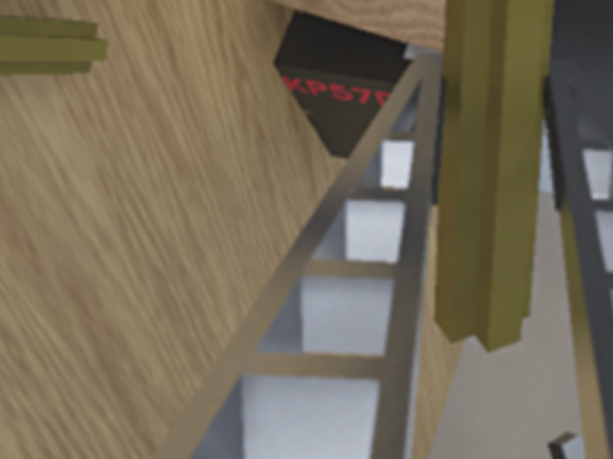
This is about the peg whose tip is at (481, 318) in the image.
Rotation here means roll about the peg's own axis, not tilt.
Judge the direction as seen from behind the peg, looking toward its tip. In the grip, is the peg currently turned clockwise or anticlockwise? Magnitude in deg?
29.1° anticlockwise

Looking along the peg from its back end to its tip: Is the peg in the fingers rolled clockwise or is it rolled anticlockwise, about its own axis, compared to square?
anticlockwise
